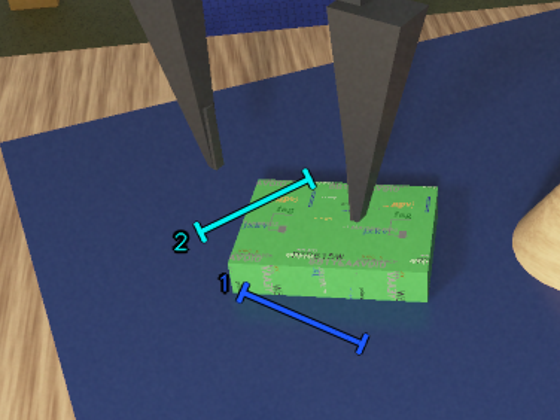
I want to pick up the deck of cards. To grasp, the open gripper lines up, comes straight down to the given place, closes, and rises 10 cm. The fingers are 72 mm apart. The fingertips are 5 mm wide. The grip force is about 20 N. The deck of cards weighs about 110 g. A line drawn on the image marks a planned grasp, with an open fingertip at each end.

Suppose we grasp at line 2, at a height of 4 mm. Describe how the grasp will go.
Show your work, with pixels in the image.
Open fingertips: (200, 232) and (309, 178)
Way in: clear.
The fingers overlap it by 16 mm from their tips.
They meet a corner or a slope.
That's too steep for friction to hold.
Answer: It slips out as the fingers close.
